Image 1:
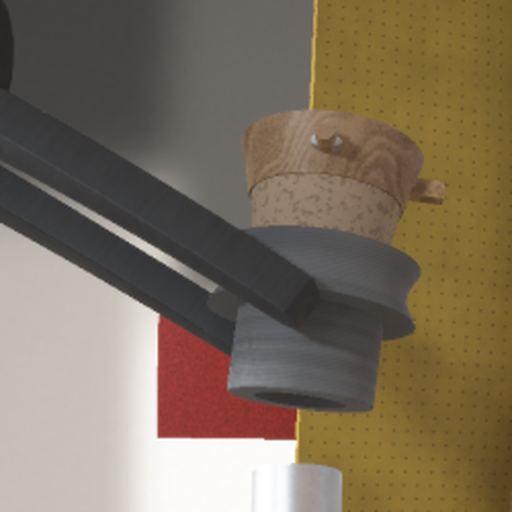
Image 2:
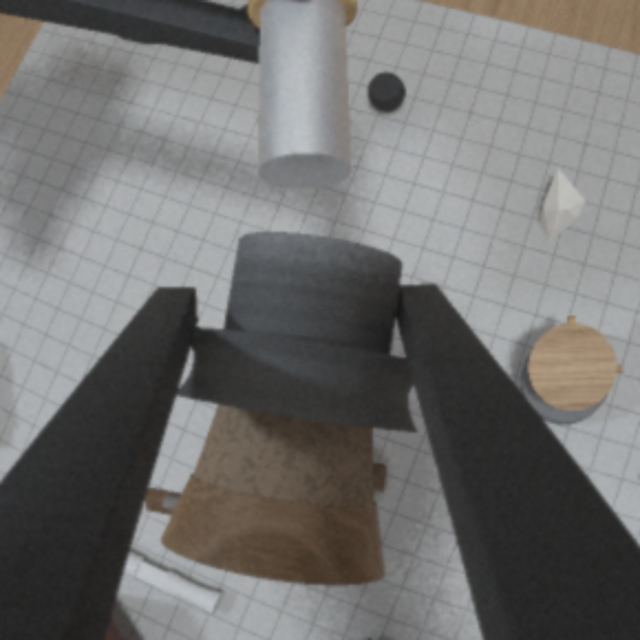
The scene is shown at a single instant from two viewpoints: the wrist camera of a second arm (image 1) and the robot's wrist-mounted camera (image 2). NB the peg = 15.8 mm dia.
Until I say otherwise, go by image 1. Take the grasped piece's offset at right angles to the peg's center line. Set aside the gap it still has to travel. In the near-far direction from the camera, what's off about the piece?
It's too far from the camera.
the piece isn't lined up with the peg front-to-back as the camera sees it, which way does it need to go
forward, toward the camera
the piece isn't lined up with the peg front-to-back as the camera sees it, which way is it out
back, away from the camera
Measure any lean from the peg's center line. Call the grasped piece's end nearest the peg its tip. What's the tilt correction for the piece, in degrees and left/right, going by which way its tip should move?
6° right
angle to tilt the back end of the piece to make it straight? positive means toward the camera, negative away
-10°
